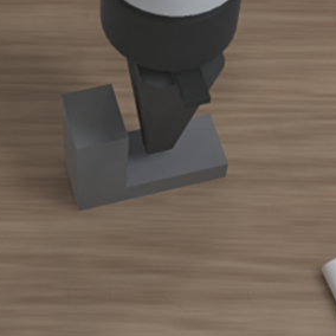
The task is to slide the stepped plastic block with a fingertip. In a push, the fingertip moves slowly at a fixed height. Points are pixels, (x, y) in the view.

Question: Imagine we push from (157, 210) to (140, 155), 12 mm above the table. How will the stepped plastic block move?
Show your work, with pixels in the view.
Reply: In the view, it goes mostly up.
The center of mass is at (119, 151). Projected to the push's height, it's at (119, 163).
The push's line passes right of the center of mass.
Pushing up, right of the center of mass, turns it counterclockwise.
Answer: It slides, and turns counterclockwise by about 25° (seen from above).
